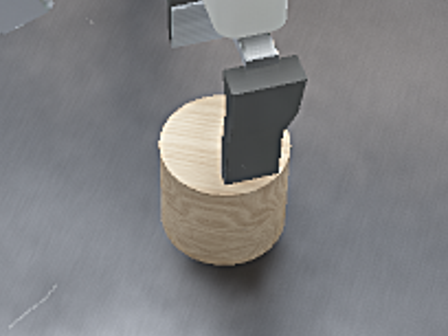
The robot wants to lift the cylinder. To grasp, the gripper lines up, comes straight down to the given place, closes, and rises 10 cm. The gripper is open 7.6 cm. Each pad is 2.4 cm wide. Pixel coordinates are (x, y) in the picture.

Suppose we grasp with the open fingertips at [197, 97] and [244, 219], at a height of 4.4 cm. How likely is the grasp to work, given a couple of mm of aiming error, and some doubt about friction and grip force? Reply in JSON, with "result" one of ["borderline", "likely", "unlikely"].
{"result": "likely"}
